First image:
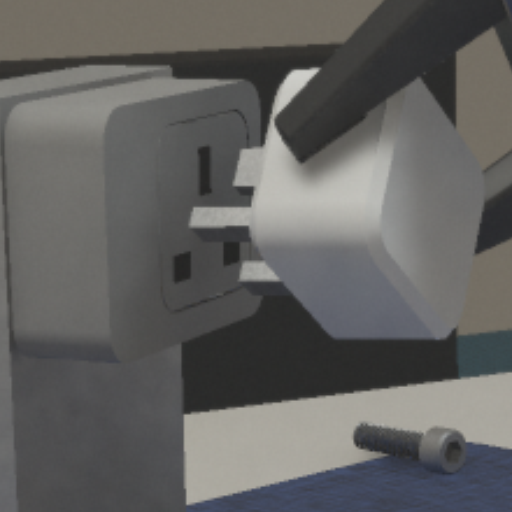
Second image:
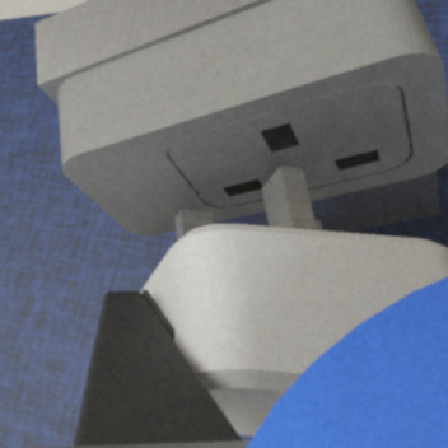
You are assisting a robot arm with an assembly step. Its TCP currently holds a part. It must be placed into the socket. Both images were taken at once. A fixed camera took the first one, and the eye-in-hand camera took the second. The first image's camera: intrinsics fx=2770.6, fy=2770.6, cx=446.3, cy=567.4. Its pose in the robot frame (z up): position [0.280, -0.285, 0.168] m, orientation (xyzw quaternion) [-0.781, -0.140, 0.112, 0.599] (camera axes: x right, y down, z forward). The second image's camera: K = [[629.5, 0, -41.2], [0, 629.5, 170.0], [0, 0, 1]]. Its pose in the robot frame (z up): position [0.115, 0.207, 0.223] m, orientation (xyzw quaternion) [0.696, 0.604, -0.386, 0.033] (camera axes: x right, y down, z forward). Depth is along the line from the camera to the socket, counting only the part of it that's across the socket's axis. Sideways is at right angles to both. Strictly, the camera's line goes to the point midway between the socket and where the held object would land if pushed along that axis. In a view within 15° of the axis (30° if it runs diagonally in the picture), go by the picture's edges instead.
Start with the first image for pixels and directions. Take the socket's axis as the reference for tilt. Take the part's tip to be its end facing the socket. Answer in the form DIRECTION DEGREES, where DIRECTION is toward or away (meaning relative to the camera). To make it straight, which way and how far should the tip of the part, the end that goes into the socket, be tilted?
toward 3

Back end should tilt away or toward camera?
away

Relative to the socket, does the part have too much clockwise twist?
Yes.

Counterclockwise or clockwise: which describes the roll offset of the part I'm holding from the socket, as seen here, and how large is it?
Clockwise, 35°.

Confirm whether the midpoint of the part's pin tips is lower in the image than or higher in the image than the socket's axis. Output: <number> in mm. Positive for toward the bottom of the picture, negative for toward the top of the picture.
-1

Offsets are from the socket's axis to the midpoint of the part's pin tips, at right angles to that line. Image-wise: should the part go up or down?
Down

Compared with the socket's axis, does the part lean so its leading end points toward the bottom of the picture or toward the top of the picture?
Down

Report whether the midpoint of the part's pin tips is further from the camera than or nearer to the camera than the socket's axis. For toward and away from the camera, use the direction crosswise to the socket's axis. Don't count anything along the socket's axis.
Nearer

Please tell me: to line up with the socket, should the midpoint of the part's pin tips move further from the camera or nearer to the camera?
Further

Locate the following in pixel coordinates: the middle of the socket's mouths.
(205,209)

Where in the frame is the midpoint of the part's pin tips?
(231,207)

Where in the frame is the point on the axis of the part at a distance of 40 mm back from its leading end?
(425,205)

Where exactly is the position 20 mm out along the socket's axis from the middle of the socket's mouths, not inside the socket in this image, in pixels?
(301,214)

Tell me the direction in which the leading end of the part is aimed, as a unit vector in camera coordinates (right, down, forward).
[-0.92, -0.04, 0.39]

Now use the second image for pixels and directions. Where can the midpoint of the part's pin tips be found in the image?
(264,195)

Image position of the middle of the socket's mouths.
(288,155)

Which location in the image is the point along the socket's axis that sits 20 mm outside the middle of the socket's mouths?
(313,247)

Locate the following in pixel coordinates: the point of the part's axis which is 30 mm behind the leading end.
(292,347)

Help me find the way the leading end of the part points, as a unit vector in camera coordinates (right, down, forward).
[0.09, -0.85, 0.51]

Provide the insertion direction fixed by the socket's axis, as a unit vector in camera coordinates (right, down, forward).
[0.03, -0.87, 0.50]

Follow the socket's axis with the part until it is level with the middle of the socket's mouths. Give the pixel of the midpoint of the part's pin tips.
(256,159)

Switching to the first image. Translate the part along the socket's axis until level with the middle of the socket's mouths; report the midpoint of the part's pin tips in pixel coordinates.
(192,205)
